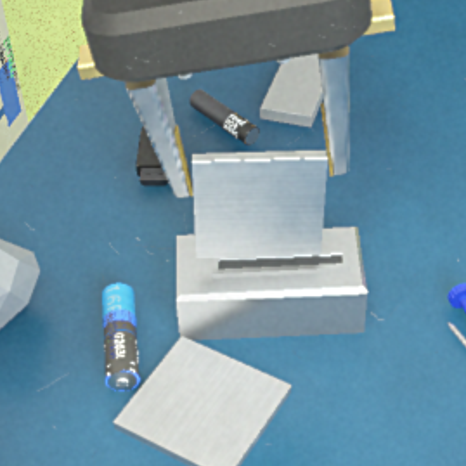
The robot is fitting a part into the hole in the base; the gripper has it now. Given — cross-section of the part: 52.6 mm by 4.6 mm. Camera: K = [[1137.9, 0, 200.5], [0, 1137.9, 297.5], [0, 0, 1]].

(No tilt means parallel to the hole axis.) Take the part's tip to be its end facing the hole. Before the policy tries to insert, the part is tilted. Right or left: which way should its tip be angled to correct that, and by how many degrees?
Right, 2 degrees

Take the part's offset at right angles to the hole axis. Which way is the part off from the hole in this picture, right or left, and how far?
Left, 9.3 mm
